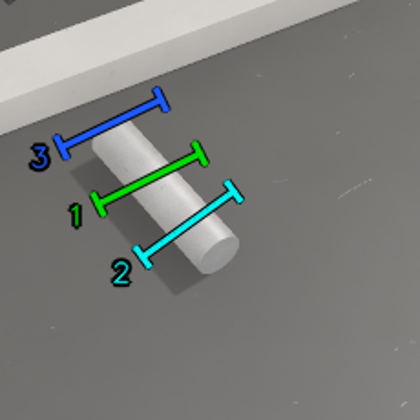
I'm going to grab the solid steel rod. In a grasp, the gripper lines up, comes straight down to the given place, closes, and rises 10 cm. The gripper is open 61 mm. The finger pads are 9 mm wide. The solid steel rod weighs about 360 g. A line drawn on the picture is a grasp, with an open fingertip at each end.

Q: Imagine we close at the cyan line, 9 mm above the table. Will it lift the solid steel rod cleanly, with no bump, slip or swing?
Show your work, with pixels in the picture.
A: Open fingertips: (142, 257) and (233, 191)
Way in: clear.
The fingers overlap it by 16 mm from their tips.
Width at the pads: 25 mm
Once gripped, the pads press on it about 5° from head-on.
Weight: about 360 g
Center of mass: (163, 193), 21 mm horizontally from the middle of where it's gripped
The pads can hold that.
Answer: Yes.
